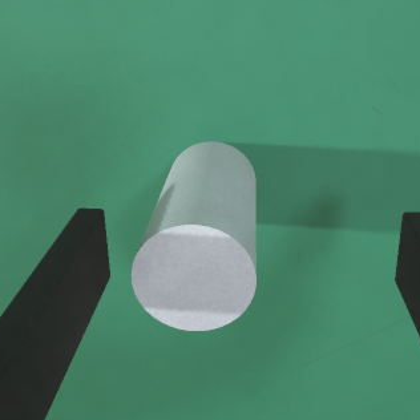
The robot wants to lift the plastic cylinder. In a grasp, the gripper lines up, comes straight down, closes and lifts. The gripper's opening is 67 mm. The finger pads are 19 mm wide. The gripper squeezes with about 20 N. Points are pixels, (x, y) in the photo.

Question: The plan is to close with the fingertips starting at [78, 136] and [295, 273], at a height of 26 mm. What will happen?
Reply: It's held firmly, and lifts cleanly.
